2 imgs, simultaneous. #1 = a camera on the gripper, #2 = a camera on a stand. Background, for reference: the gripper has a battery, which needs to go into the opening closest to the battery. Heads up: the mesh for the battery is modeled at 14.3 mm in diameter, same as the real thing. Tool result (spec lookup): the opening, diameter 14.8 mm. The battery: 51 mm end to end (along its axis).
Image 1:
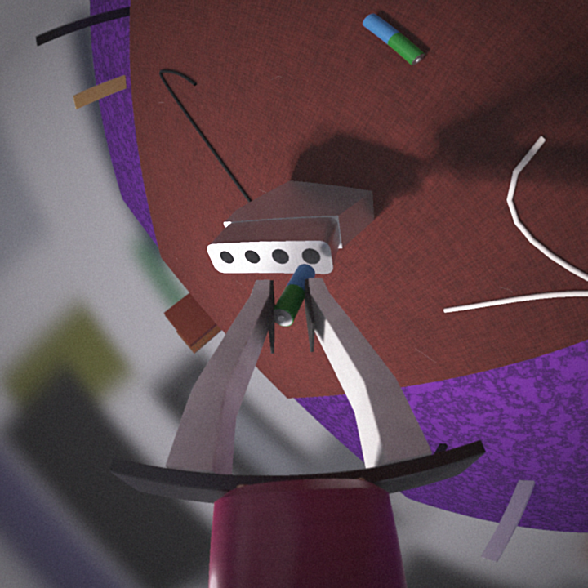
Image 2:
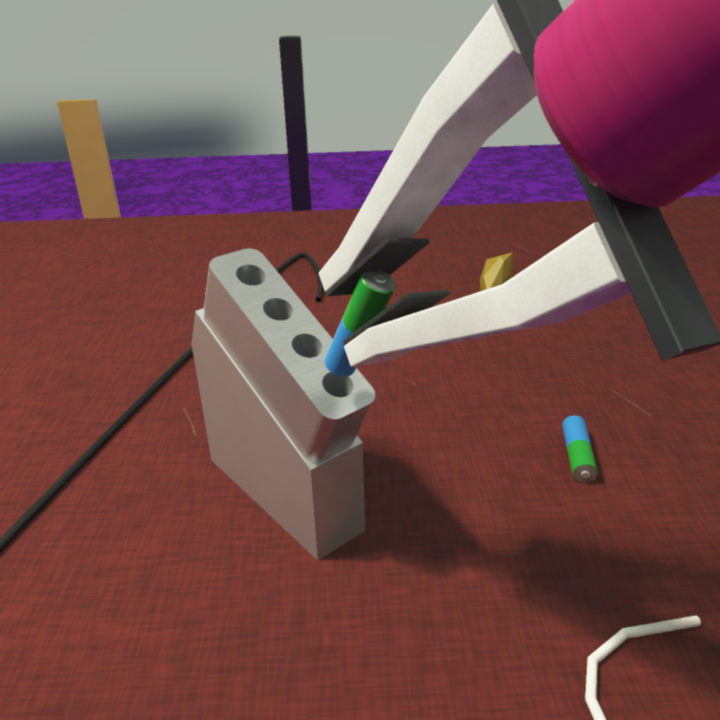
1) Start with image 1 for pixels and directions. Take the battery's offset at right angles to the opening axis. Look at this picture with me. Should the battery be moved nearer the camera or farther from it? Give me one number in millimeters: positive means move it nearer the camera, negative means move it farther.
+3 mm
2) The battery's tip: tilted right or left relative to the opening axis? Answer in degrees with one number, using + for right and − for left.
4
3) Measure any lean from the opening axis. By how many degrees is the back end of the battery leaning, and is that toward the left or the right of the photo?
4°, toward the left.
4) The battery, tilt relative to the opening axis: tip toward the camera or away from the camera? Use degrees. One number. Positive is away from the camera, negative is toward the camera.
5
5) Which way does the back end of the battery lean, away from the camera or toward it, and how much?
Toward the camera, 5 degrees.
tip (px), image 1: (306, 272)
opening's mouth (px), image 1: (311, 256)
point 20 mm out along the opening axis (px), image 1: (304, 273)
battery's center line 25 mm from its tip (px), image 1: (295, 292)
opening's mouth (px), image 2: (337, 384)
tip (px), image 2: (339, 365)
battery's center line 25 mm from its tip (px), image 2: (358, 325)
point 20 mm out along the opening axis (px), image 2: (348, 356)
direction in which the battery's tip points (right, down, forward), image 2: [-0.33, 0.67, 0.67]
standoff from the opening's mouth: 15 mm
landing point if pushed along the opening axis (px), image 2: (331, 385)
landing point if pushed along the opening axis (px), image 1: (310, 259)
